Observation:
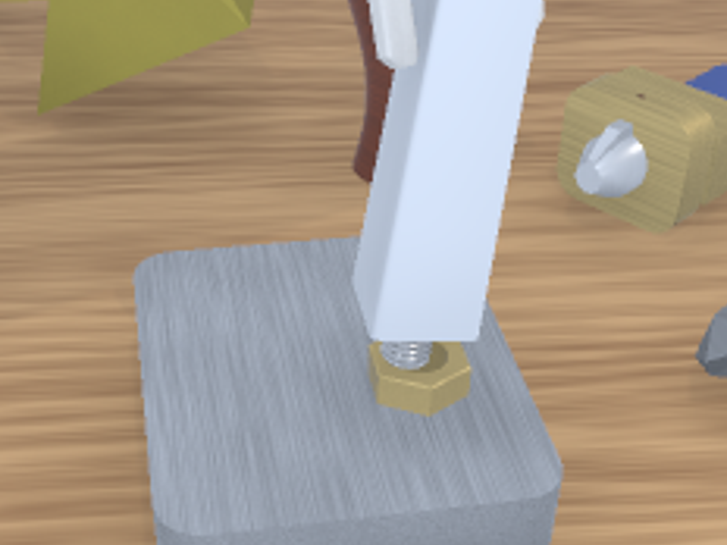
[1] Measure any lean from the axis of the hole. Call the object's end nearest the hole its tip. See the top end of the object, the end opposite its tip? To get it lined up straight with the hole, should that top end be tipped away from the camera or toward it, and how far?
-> Toward the camera, 1.9 degrees.
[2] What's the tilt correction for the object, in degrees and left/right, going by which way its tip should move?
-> 6.3° right
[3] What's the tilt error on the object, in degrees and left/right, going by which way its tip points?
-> 6.3° left
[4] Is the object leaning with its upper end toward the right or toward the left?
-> Its upper end is leaning toward the right.
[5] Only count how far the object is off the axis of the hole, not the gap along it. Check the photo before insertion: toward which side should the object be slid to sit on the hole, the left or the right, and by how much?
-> The right, 3 mm
